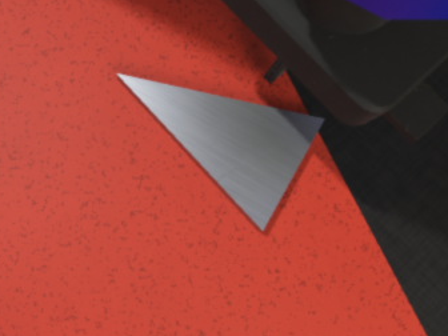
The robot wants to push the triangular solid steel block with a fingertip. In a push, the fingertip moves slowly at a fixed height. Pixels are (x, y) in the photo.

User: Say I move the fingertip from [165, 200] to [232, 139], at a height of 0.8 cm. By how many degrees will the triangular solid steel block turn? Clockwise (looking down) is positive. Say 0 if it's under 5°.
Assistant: 0
